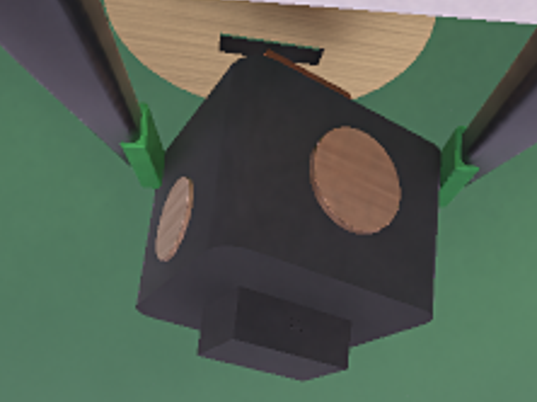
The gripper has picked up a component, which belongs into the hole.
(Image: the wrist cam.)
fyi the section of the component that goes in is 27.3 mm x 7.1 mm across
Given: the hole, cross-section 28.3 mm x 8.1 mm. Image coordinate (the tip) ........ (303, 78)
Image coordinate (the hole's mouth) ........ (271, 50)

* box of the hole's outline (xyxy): [218, 32, 324, 66]
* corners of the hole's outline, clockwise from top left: (220, 32), (324, 48), (318, 66), (218, 51)
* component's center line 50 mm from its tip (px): (284, 247)
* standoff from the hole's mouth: 8.0 mm
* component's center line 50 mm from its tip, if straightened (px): (299, 257)
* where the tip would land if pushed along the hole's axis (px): (304, 50)
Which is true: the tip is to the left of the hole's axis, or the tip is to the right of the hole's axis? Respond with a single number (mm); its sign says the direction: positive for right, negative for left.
9.2
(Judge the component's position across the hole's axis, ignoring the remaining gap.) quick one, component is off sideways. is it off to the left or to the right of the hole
to the right
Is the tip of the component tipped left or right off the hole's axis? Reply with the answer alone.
right
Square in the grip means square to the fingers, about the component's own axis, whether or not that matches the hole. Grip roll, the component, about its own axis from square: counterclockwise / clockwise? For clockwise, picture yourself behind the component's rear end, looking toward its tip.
clockwise
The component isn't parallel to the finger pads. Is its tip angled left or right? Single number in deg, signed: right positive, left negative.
3.8
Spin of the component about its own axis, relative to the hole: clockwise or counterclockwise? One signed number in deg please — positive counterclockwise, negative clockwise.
-20.1
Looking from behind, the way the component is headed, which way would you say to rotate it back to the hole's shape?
Counterclockwise.
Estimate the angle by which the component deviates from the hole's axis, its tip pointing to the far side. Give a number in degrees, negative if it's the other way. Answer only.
7.3
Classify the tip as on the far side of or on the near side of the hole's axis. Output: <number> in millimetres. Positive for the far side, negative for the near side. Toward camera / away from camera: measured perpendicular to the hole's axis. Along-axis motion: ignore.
-0.3
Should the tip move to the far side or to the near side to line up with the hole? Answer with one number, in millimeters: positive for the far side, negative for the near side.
0.3
